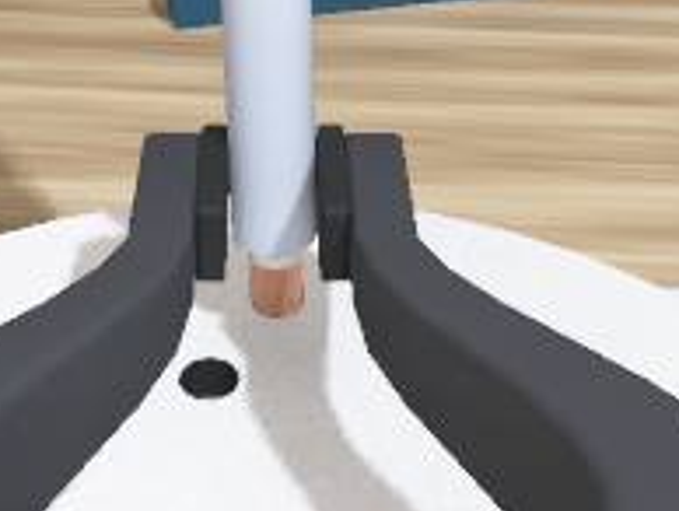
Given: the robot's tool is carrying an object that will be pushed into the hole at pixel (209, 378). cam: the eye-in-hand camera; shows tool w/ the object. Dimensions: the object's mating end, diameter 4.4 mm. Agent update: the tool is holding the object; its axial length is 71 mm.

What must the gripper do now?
Tilt the object's tail end 7.7° toward the camera, pivoting on its tip. Move the object 6 mm left and 6 mm toward the camera. Then slide it straight in.

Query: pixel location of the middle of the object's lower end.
[277, 304]

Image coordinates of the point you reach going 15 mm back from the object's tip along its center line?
[271, 144]

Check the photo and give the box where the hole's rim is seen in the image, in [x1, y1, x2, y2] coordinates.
[179, 358, 238, 399]

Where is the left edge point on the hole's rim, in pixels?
[179, 379]

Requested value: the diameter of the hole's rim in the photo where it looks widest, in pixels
58 px

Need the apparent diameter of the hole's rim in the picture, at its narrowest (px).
41 px

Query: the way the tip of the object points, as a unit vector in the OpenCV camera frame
[0.03, 0.93, 0.36]

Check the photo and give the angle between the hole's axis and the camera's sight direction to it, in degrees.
46.3°

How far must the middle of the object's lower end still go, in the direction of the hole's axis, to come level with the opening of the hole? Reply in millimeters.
3 mm

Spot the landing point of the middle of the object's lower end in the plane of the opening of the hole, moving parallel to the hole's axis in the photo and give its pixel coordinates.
[277, 328]

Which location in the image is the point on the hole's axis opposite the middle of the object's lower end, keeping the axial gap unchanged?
[208, 353]
